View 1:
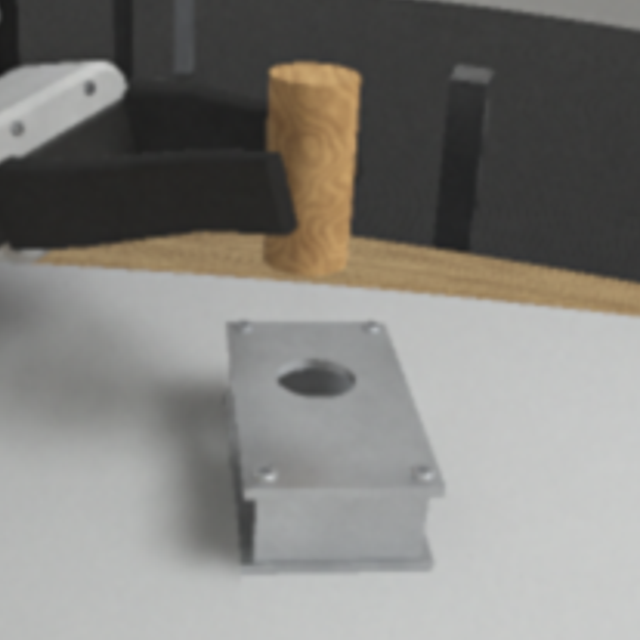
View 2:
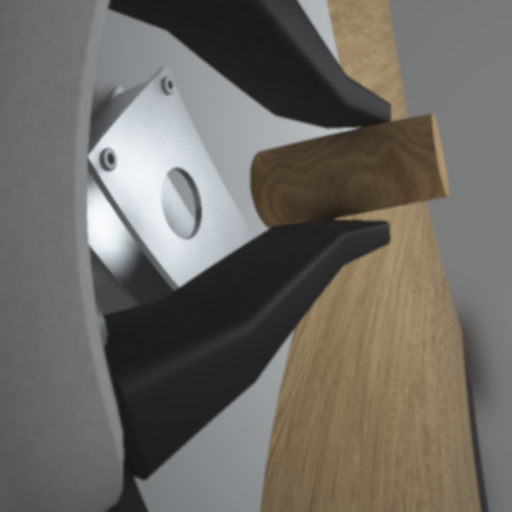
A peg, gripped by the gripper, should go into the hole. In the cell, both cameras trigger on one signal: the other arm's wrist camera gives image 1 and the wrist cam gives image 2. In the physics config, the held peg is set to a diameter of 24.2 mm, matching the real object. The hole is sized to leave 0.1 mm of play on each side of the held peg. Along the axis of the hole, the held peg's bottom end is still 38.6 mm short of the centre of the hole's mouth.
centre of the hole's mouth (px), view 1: (315, 377)
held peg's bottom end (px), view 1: (304, 259)
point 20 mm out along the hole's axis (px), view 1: (319, 318)
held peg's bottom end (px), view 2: (268, 190)
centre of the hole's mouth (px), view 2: (182, 203)
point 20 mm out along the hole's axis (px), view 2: (226, 192)
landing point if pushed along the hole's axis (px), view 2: (176, 212)
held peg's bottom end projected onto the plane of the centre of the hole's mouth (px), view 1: (297, 376)
